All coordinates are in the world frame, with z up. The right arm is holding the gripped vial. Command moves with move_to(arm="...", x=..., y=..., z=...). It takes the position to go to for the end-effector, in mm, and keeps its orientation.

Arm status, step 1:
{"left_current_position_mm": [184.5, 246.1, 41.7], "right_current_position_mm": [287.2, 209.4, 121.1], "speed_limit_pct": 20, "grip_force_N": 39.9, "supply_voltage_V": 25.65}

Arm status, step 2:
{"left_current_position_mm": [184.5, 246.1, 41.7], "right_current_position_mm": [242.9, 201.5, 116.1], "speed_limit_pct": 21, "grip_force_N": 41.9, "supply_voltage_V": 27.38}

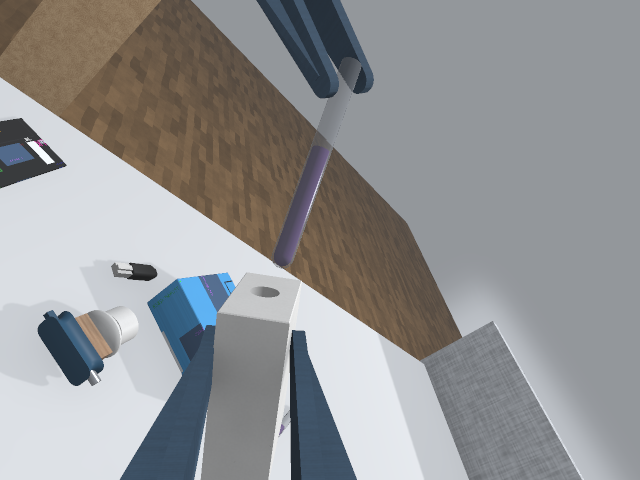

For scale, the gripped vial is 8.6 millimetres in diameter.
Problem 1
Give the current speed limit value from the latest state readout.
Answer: 21%
